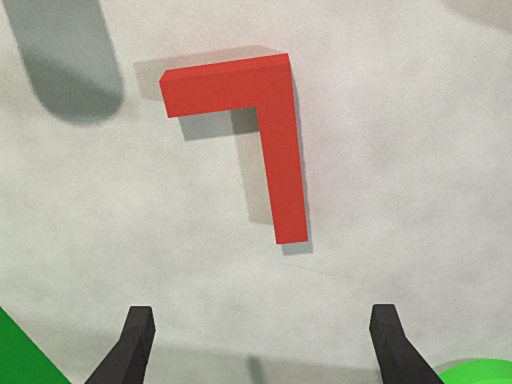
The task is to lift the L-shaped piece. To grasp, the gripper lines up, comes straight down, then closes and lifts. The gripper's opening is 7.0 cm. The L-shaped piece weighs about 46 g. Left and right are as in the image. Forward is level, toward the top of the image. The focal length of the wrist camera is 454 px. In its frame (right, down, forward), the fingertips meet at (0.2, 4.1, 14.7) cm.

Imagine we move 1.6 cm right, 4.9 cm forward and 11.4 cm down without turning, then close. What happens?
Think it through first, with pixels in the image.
Open fingertips: (220, 68) and (365, 66)
Their height above the table: 0.9 cm
Way in: a finger hits the L-shaped piece at (205, 84).
Answer: A finger hits the L-shaped piece on the way in.

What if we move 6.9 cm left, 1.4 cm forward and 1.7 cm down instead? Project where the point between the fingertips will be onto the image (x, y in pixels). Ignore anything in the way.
(59, 250)

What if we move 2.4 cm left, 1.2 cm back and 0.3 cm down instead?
(191, 337)

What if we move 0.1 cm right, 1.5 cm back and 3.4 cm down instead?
(264, 280)

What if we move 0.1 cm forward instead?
(262, 314)

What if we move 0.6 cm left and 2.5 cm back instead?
(243, 367)

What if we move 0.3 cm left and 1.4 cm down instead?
(253, 287)

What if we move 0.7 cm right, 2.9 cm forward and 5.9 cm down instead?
(278, 154)
